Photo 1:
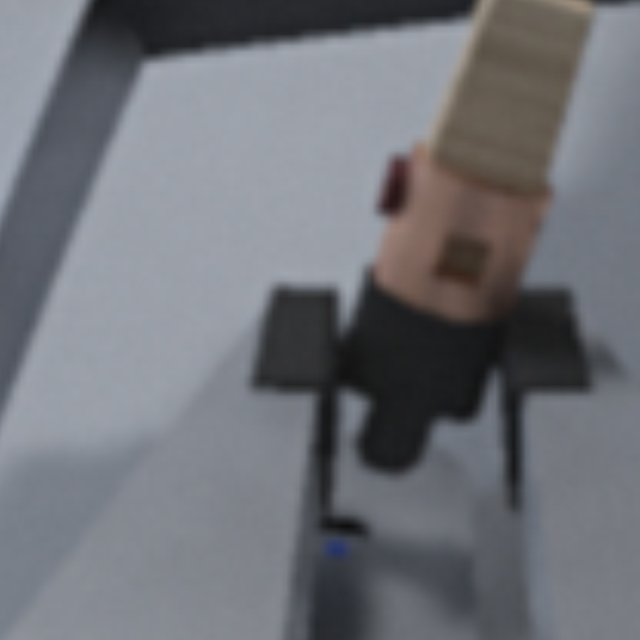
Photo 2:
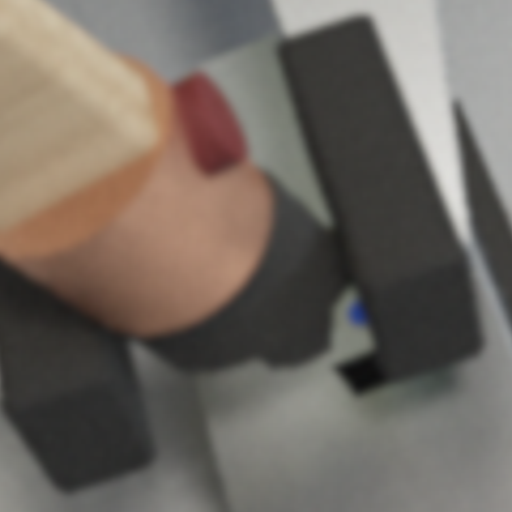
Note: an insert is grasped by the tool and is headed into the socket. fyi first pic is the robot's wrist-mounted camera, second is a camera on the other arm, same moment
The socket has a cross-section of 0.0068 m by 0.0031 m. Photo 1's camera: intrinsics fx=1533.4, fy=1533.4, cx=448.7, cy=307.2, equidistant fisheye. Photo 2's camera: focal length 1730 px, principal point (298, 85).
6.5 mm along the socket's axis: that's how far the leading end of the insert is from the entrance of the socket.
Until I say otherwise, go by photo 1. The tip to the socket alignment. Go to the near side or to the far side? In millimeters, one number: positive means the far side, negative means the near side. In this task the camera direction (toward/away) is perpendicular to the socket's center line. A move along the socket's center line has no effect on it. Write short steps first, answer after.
Photo 1: tip at (380, 469), socket at (339, 524)
Photo 2: tip at (313, 349), socket at (380, 366)
Let g be the gap along the axis, d the offset away from photo 1's camera, and s the offset to the right in photo 1
s ≈ 3.1 mm
In photo 1 it looks 5.8 mm out along the axis: 0.84 g + 0.54 d - 0.01 s = 5.8
In photo 2 it looks 3.4 mm out along the axis: 0.47 g - 0.85 d + 0.22 s = 3.4
Solving: g = 6.6 mm, d = 0.5 mm
Answer: -0.5
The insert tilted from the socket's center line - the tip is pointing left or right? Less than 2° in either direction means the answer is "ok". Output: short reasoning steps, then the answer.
Tip at (380, 469)
30 mm back along its center line: (480, 178)
If it were straight, that would be at (428, 168)
The difference has a component of 53.2 px right
At about 11.63 px/mm, that's 53.2 / 11.63 = 4.6 mm
Its rear end leans asin(4.6 / 30) = 9° that way, so its tip points left
Answer: Left
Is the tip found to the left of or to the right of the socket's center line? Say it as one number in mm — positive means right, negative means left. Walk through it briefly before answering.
Tip at (380, 469), socket at (339, 524)
Gap along the axis ≈ 6.5 mm
Pushed straight in, it lands at (371, 527)
Its miss has a component of 32.4 px right
Scale that way ≈ 10.45 px/mm
Offset = 32.4 / 10.45 = 3.1 mm
Answer: 3.1
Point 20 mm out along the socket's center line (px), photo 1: (366, 337)
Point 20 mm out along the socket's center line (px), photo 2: (293, 233)
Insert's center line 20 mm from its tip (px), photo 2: (165, 232)
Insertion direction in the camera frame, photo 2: [0.30, 0.53, 0.79]
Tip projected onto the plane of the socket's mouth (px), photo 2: (341, 387)
